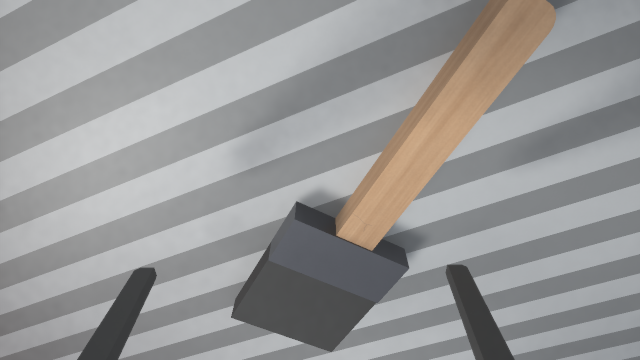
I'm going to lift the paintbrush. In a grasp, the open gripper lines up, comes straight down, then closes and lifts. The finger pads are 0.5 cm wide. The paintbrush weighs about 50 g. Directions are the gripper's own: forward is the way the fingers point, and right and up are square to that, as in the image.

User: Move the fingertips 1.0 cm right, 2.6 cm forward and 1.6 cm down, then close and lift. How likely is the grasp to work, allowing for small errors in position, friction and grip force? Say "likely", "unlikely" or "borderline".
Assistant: borderline

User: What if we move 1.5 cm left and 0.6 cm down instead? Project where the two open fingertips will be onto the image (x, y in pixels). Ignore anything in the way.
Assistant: (118, 284) and (401, 281)

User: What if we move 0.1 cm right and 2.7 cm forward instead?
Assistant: (179, 225) and (431, 222)

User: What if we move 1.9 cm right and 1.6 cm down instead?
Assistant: (216, 302) and (491, 299)

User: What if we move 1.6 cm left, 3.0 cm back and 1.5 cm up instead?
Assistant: (48, 312) and (425, 309)

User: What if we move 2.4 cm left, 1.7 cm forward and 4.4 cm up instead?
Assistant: (70, 143) and (378, 138)

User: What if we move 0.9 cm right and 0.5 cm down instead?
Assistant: (184, 281) and (470, 278)

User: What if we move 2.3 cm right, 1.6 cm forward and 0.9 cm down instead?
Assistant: (232, 258) and (491, 255)
